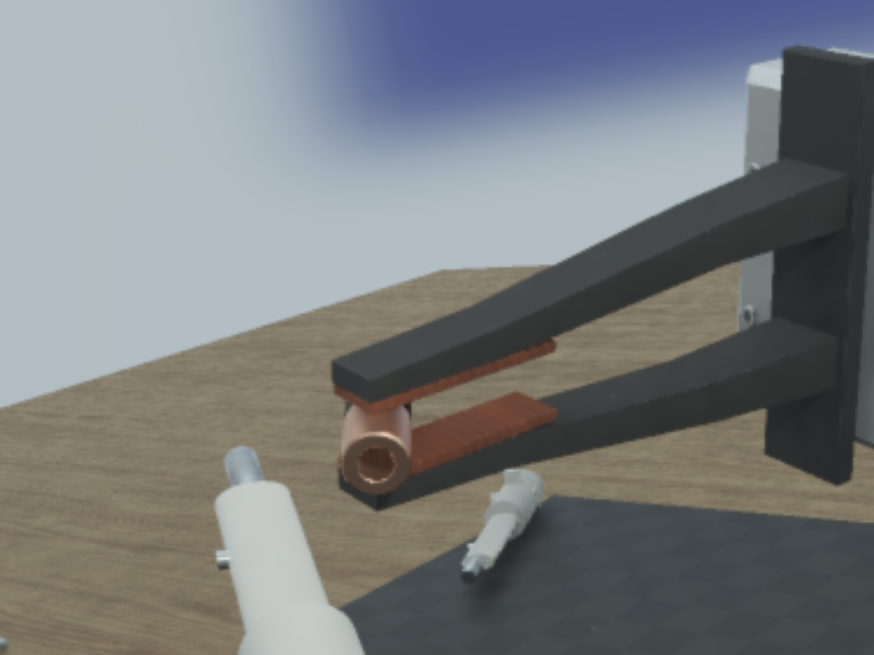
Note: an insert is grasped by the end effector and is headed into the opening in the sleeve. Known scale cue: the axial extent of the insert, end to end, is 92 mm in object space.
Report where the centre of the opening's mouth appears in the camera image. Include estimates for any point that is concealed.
(376, 464)
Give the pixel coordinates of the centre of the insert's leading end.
(240, 460)
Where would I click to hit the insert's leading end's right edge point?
(257, 460)
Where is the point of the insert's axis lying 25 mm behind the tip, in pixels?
(263, 538)
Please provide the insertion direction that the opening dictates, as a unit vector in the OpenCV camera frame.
[-0.10, -0.35, 0.93]
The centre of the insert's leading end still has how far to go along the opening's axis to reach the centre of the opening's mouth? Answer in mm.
0.7 mm
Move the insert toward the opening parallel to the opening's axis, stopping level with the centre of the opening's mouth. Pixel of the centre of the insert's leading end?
(241, 458)
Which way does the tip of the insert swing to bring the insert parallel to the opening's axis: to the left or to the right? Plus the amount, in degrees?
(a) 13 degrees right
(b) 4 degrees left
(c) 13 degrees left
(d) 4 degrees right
a
